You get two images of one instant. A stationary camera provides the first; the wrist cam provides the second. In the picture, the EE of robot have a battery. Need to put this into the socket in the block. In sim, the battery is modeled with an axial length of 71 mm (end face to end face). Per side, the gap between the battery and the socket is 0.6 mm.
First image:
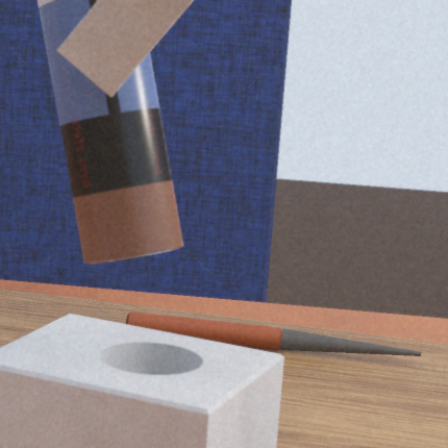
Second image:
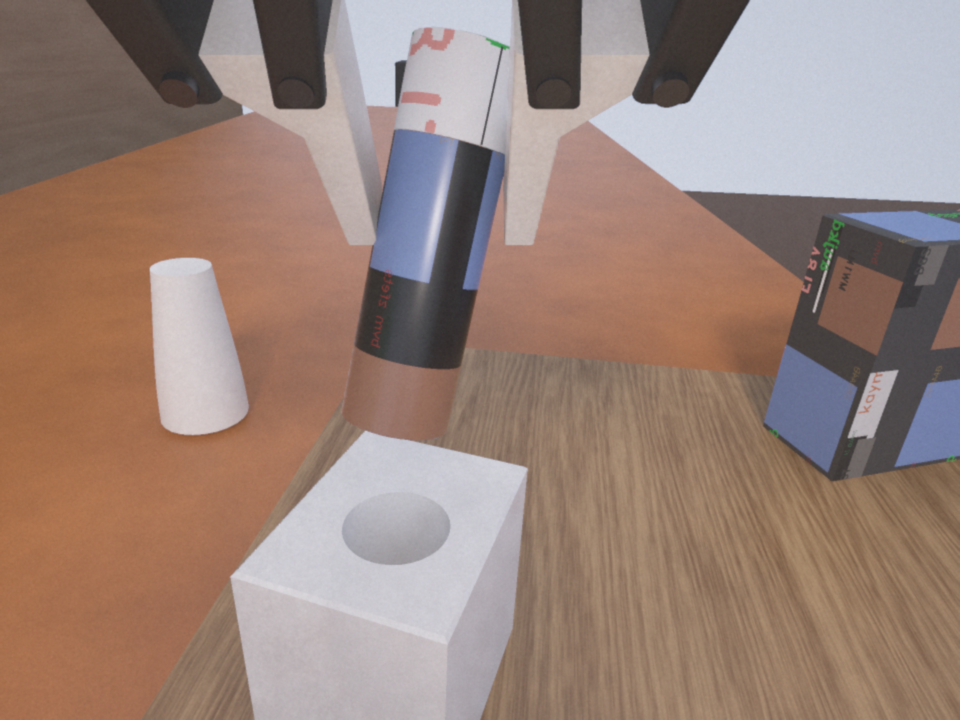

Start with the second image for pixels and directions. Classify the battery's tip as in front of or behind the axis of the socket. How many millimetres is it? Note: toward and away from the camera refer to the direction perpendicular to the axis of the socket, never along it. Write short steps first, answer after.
The second image: lower end at [394, 421], socket at [396, 525]
The first image: lower end at [134, 255], socket at [151, 358]
Let g be the gap along the axis, d the offset away from the second image's camera, and s the offset to the right in the second image
s ≈ -0.1 mm
In the second image it looks 20.0 mm out along the axis: 0.76 g + 0.65 d = 20.0
In the first image it looks -4.9 mm across the axis (right is positive): -1.0 d - 0.03 s = -4.9
Solving: g = 22.1 mm, d = 4.9 mm
Final answer: 4.9 mm behind
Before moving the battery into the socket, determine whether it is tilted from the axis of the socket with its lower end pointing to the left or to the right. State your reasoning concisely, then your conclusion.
Lower end at [394, 421]
50 mm back along its center line: [447, 163]
If it were straight, that would be at [390, 159]
The difference has a component of 59.9 px to the right
At about 5.83 px/mm, that's 59.9 / 5.83 = 10.3 mm
Its tail end leans asin(10.3 / 50) = 12° that way, so its lower end points to the left
Final answer: Left
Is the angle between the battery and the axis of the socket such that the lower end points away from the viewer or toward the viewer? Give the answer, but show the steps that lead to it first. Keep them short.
If it were straight, the battery would be seen about 58° from end-on
It's seen about 72° from end-on
Its tail end leans 72 - 58 = 14° away from the viewer, so its lower end points toward the viewer
Final answer: Toward
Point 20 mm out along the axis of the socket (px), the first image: [157, 267]
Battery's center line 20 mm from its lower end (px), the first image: [117, 160]
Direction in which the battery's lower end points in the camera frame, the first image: [0.17, 0.98, 0.07]
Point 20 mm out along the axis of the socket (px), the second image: [395, 444]
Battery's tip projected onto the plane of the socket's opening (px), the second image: [395, 510]
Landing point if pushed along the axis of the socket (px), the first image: [128, 357]
